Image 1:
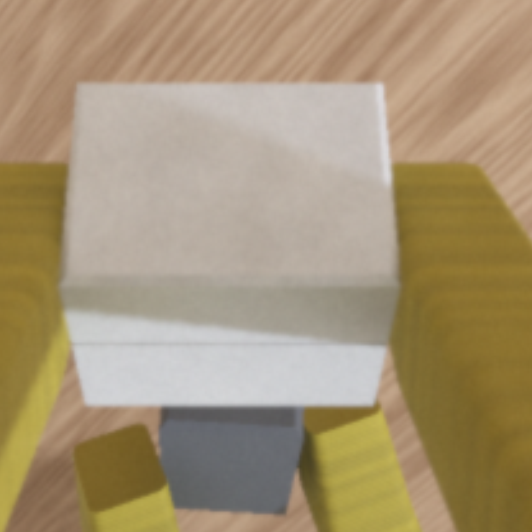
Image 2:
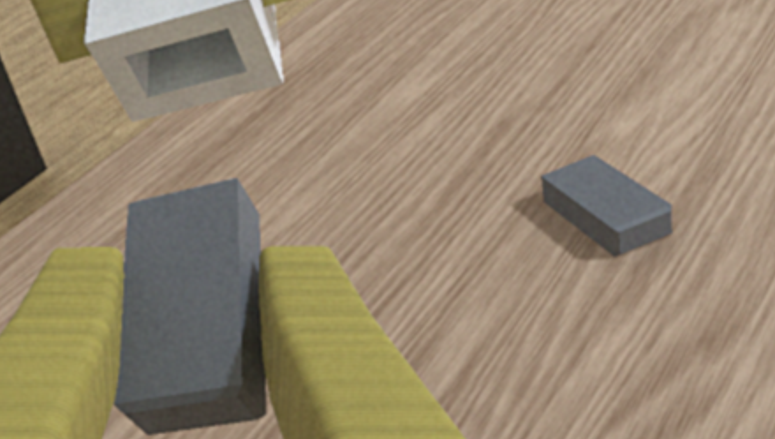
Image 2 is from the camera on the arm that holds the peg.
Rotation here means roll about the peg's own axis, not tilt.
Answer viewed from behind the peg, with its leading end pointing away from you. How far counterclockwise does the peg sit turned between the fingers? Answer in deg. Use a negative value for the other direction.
22
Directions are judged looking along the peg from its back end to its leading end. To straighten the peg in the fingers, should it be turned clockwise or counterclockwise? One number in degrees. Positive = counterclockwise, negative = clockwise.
-22
